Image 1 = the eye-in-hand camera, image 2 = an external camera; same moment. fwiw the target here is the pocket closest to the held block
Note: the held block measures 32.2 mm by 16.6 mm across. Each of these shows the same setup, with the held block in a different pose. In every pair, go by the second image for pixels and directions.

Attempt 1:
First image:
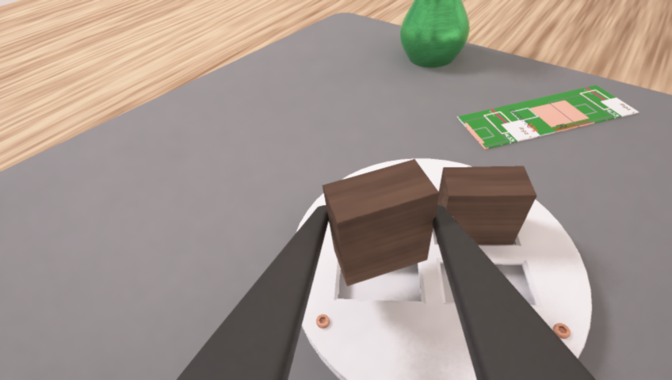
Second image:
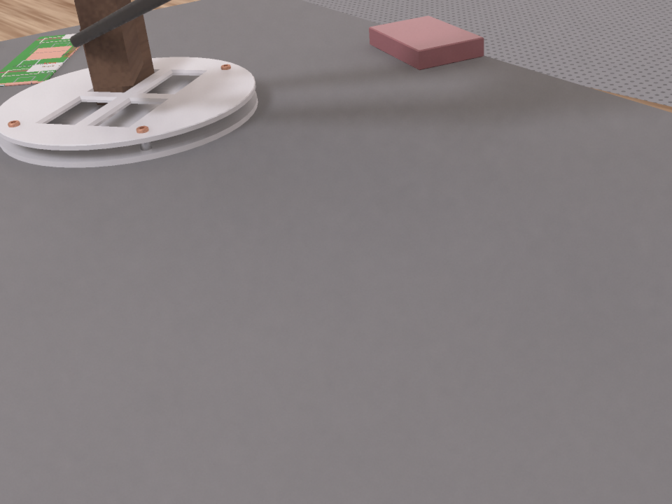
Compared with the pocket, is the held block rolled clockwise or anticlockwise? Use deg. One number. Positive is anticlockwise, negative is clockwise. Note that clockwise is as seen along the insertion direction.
21

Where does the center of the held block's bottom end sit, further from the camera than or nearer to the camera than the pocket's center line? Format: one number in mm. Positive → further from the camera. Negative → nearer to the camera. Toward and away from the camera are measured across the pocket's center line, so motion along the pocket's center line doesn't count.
1
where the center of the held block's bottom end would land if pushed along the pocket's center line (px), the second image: (127, 111)
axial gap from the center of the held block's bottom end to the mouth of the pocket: 16 mm

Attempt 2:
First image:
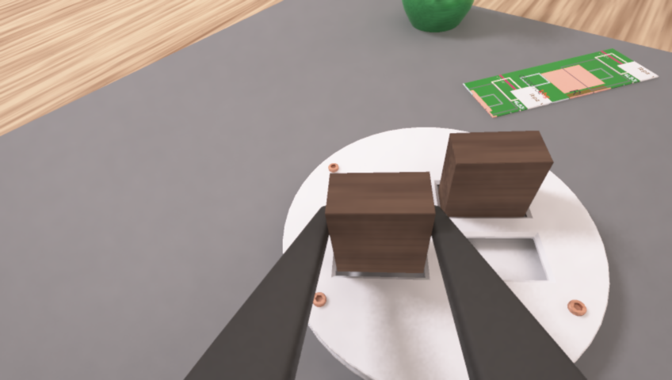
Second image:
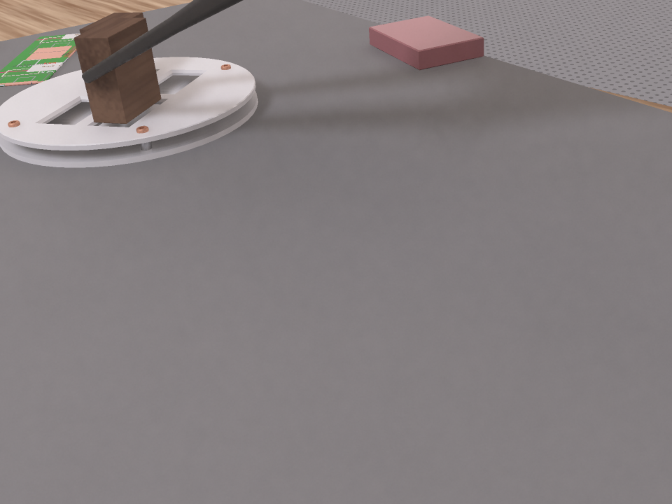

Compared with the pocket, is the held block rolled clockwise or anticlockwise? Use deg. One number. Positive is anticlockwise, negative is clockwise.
0

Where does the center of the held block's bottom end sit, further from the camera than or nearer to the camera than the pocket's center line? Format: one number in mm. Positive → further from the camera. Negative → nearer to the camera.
0
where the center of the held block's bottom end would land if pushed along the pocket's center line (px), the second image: (129, 111)
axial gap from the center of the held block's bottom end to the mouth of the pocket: 0 mm
